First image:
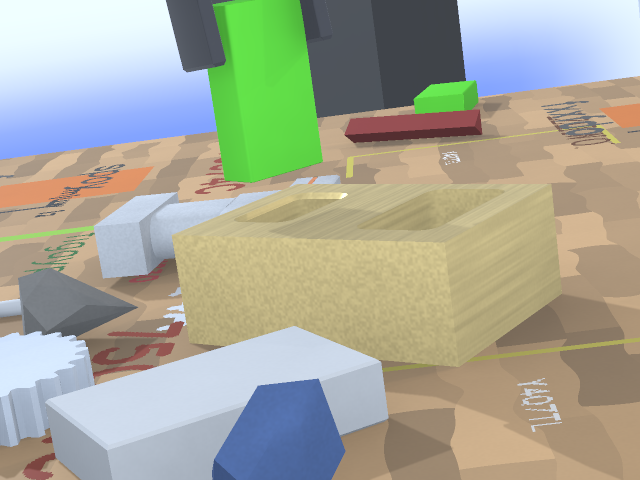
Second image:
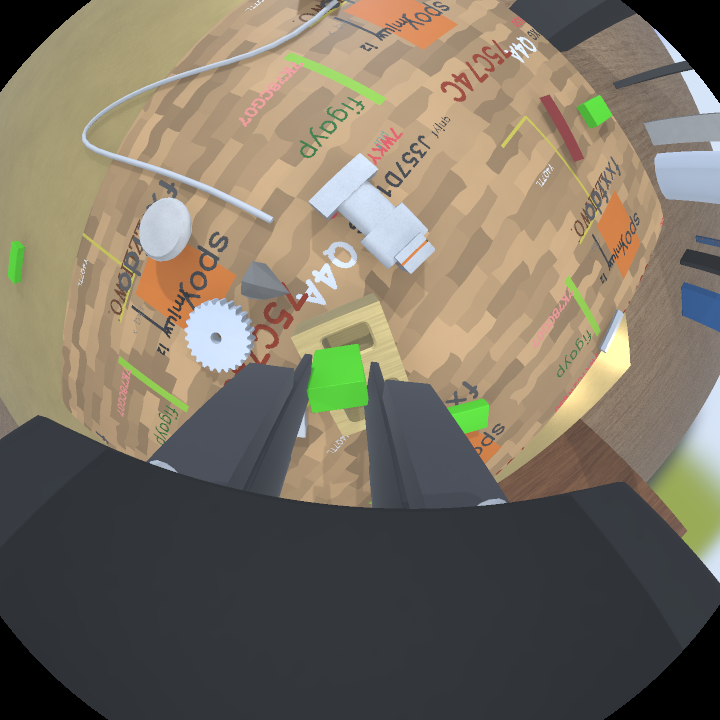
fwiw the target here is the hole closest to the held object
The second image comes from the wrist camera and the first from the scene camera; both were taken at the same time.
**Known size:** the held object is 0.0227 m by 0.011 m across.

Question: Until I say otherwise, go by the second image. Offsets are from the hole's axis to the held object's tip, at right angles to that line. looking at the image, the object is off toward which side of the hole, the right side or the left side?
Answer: the left side
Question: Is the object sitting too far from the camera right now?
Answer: Yes
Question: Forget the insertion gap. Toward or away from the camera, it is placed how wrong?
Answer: Too far away from the camera
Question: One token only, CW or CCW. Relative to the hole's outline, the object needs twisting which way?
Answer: CCW
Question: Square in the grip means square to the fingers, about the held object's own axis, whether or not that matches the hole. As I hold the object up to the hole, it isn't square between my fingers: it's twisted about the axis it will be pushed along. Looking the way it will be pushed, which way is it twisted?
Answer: Counterclockwise
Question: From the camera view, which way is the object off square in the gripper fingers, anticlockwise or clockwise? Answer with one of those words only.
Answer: anticlockwise
